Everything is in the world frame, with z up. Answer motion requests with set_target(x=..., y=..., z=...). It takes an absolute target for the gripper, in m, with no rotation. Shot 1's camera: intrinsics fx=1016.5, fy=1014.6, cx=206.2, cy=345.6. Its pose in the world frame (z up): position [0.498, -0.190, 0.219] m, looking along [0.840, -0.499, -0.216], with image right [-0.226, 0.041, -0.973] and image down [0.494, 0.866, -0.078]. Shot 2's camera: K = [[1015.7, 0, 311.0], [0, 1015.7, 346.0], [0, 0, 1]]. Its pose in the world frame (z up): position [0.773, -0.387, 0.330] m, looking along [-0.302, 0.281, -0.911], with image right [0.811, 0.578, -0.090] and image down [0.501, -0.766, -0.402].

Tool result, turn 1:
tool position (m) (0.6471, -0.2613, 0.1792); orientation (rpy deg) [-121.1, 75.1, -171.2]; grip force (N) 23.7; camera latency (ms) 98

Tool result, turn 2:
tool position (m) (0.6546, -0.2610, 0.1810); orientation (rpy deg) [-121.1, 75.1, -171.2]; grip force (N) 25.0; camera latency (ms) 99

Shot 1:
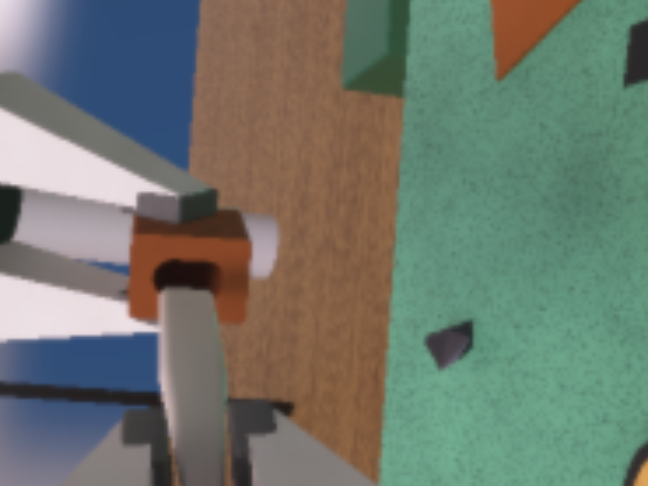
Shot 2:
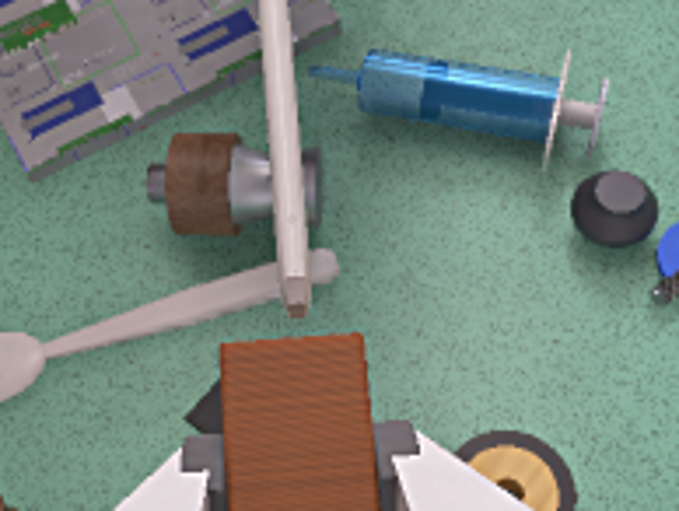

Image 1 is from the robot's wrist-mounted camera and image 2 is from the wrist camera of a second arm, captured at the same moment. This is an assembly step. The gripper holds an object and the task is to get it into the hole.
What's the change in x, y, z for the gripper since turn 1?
(0.0075, 0.0003, 0.0018)
